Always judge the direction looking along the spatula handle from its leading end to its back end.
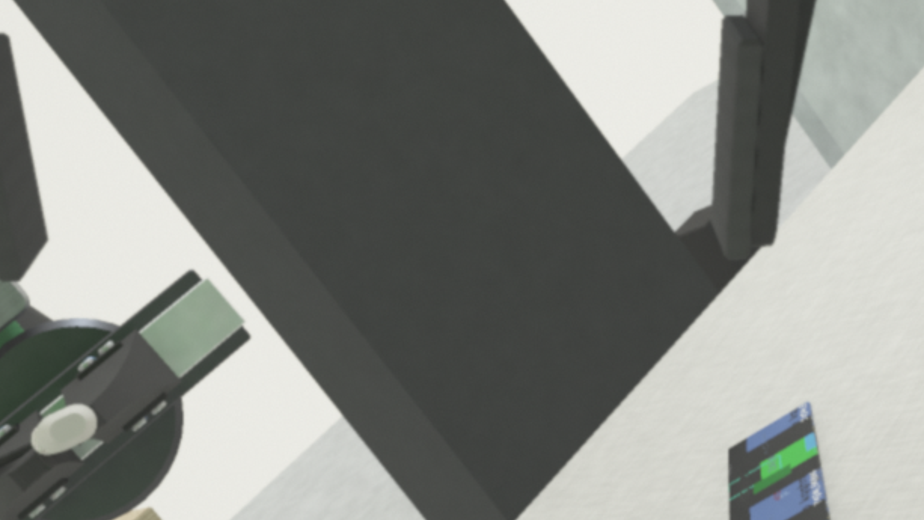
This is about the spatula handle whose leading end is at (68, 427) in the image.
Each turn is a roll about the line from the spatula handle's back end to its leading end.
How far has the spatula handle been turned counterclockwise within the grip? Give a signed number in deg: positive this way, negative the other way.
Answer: -16
